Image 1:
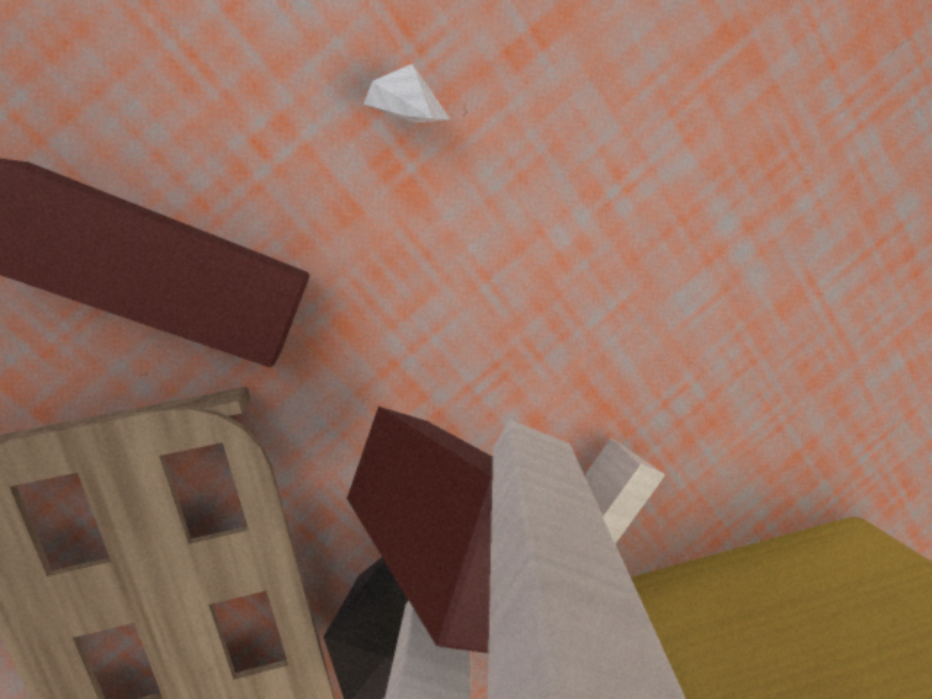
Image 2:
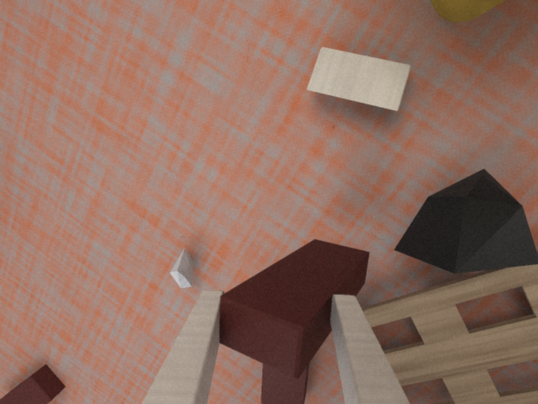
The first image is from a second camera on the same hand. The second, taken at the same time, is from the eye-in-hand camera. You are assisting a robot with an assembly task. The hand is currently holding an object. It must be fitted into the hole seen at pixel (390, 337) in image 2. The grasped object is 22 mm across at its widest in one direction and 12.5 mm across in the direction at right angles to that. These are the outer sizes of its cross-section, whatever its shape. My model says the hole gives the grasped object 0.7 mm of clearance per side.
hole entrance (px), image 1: [205, 494]
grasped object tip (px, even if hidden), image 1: [387, 458]
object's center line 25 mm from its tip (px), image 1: [419, 488]
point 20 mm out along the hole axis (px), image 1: [179, 543]
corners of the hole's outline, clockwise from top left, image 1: [159, 455], [222, 442], [248, 530], [188, 544]
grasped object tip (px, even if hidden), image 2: [339, 259]
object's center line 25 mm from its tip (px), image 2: [316, 281]
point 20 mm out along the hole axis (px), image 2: [394, 373]
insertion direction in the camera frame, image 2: [0.27, -0.28, 0.92]
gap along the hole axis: 6.1 mm
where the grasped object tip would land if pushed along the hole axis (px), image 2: [340, 253]
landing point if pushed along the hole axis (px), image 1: [386, 447]

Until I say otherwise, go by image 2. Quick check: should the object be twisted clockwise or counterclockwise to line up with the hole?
counterclockwise

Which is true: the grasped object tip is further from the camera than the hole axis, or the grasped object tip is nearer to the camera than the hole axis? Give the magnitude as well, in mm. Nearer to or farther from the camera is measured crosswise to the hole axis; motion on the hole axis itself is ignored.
nearer, 38.3 mm

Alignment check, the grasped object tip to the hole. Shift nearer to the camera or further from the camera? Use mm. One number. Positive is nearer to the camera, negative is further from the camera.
-38.3

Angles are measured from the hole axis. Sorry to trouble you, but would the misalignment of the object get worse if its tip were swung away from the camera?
Yes

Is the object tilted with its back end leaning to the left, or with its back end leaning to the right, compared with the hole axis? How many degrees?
left, 13.2°

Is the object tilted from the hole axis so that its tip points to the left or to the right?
right
